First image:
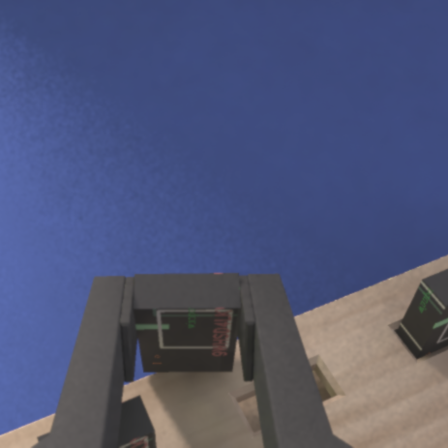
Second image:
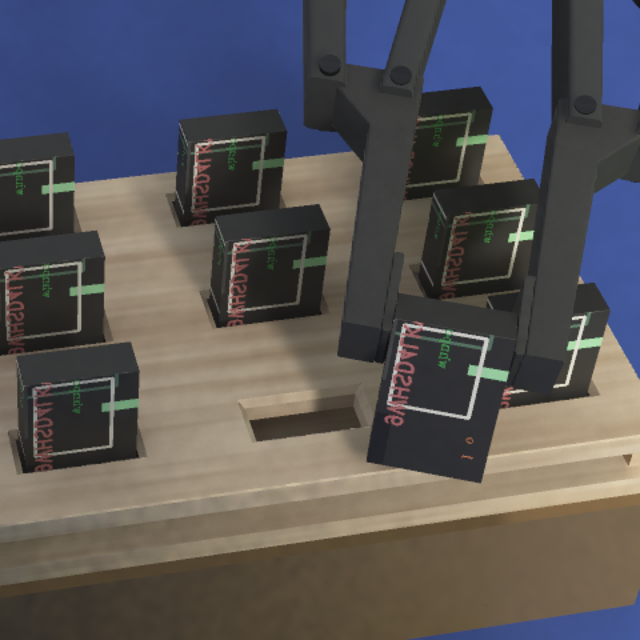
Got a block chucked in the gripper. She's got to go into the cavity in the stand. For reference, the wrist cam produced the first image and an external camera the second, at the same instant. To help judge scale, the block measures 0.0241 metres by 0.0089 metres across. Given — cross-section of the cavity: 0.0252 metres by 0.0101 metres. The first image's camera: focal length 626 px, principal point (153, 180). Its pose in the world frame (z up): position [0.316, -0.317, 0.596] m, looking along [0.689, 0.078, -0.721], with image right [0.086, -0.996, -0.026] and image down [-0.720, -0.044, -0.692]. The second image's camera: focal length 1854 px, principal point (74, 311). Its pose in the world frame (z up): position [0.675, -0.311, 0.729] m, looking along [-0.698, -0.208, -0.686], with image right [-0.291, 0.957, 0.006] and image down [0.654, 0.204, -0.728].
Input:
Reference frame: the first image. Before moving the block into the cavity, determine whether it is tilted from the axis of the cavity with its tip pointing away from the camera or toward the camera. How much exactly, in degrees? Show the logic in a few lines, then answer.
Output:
If it were straight, the block would be seen about 28° from end-on
It's seen about 22° from end-on
Its tail end leans 28 - 22 = 6° toward the camera, so its tip points away from the camera
Answer: Away, 6°

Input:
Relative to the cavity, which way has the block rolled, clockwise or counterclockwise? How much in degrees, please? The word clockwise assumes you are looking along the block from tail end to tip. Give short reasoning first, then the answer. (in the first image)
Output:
Across its tip, its midline runs from (143, 356) to (231, 356)
Matched to the cavity, that would run from (147, 373) to (226, 339)
So it's rolled about 24° clockwise
Answer: Clockwise, 24°

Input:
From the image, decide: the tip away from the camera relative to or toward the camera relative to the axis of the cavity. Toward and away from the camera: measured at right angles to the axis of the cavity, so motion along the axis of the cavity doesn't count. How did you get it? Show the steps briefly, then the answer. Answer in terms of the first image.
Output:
The first image: tip at (187, 356), cavity at (287, 394)
The second image: tip at (424, 459), cavity at (307, 412)
Let g be the gap along the axis, d the offset away from the first image's camera, and s the offset to the right in the first image
s ≈ -27.6 mm
In the first image it looks 0.3 mm out along the axis: 0.45 g + 0.88 d + 0.15 s = 0.3
In the second image it looks -6.3 mm out along the axis: 0.7 g - 0.7 d + 0.18 s = -6.3
Solving: g = 2.1 mm, d = 4.0 mm
Answer: Away
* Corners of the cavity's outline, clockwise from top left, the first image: (235, 395), (317, 360), (338, 392), (254, 430)
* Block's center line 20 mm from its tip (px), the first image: (187, 325)
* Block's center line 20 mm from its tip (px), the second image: (440, 386)
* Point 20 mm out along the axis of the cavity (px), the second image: (315, 347)
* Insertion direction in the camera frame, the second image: [-0.01, 0.73, 0.69]
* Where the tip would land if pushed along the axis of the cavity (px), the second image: (423, 465)
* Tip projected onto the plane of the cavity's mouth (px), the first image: (187, 360)

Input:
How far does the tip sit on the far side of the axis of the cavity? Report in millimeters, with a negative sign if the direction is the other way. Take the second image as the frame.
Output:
-9.6
